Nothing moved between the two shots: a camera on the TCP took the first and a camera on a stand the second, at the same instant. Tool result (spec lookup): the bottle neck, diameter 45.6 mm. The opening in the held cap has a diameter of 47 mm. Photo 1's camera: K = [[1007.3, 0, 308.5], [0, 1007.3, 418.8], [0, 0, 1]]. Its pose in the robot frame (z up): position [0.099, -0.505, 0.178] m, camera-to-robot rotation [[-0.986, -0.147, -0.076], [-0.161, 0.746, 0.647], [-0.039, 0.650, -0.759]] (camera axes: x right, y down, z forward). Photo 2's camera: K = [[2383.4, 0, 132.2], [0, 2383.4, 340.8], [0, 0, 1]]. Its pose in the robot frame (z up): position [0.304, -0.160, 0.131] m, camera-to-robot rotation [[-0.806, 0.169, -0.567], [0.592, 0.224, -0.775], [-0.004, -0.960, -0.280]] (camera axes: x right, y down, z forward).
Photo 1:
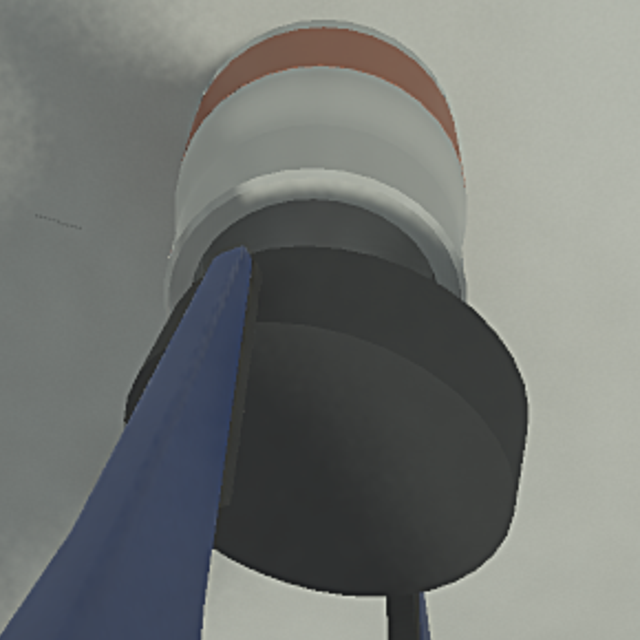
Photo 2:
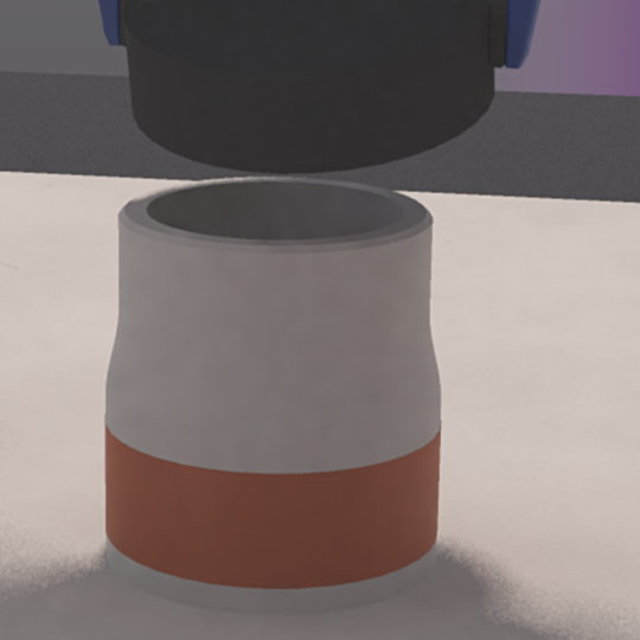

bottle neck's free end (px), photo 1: (314, 311)
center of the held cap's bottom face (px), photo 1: (339, 398)
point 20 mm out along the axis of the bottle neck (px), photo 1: (309, 395)
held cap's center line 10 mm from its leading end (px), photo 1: (322, 450)
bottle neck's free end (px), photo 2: (274, 209)
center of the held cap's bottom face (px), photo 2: (312, 95)
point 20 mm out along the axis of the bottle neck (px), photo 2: (276, 72)
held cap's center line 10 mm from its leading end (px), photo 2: (308, 30)
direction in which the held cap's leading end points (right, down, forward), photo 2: [0.09, 0.87, 0.49]
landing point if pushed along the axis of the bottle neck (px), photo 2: (310, 208)
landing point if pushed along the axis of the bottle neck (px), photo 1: (341, 329)
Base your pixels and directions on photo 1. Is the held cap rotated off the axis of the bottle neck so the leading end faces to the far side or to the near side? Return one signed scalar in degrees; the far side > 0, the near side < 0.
-6.3
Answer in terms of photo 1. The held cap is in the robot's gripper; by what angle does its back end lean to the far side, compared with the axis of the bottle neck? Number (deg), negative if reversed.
6.3
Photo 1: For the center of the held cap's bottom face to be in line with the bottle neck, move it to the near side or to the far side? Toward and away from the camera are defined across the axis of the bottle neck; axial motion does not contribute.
near side
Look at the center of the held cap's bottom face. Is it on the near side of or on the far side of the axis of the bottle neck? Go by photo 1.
far side
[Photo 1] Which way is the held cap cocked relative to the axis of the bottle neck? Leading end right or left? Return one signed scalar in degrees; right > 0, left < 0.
12.6
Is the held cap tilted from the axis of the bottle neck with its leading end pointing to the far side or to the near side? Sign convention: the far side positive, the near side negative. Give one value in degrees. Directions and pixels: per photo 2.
13.6
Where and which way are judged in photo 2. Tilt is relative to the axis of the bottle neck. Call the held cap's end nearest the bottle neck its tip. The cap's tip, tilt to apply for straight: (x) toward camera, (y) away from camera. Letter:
x
